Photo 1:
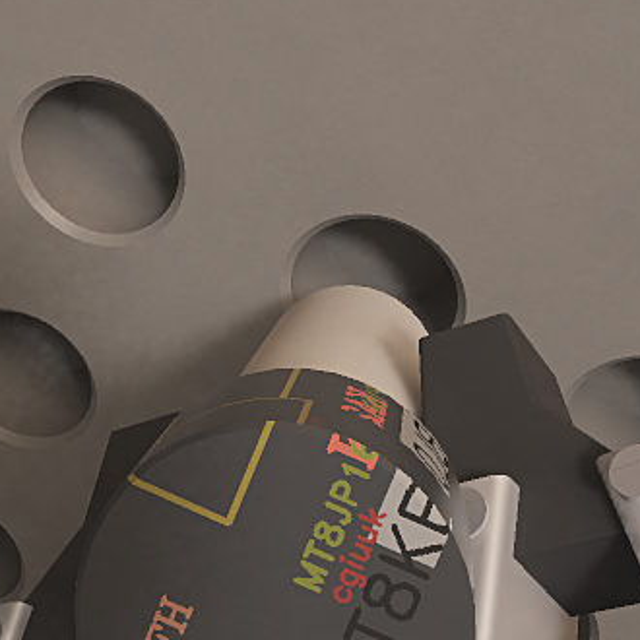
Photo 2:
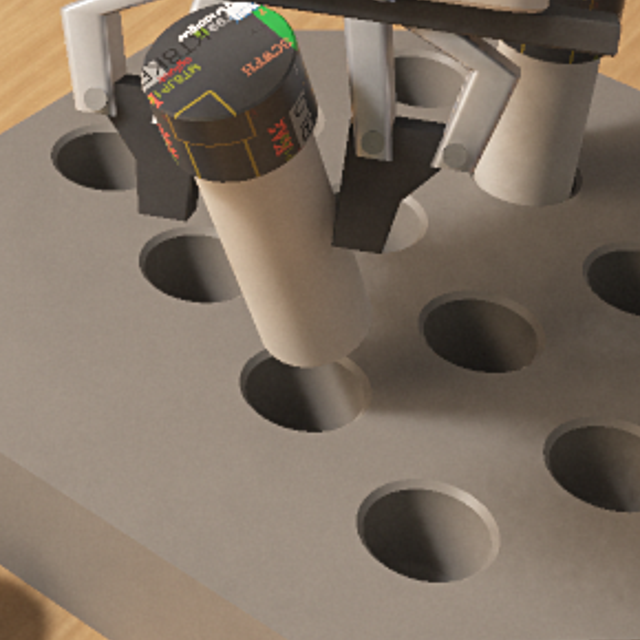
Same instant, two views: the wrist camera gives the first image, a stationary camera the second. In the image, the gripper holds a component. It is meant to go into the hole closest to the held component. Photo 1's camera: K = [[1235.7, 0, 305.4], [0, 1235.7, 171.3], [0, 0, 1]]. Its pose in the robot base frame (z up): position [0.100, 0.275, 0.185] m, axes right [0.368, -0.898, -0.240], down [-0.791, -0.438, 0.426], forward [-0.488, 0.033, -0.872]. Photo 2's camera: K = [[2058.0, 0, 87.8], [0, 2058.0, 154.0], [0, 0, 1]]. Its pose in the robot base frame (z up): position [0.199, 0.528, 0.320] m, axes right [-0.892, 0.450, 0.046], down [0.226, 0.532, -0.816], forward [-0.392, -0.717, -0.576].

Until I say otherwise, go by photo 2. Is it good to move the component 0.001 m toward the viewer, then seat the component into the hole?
Not yet. Swing the component's tail end 17 degrees to the right and 16 degrees away from the viewer, pivoting on its tip. Then make that move, and slide it straight in.
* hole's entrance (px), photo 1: [371, 298]
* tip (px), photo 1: [349, 372]
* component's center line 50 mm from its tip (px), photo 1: [312, 488]
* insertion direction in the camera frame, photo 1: [0.24, -0.43, 0.87]
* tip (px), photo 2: [315, 319]
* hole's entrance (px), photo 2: [305, 386]
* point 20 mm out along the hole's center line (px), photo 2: [316, 313]
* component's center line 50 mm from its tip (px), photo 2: [257, 165]
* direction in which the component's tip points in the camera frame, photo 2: [0.30, 0.64, 0.71]
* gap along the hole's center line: 0.018 m
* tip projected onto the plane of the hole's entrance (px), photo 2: [306, 383]
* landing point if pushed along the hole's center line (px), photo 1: [374, 304]
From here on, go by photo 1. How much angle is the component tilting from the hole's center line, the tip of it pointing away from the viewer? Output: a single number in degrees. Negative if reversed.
+24
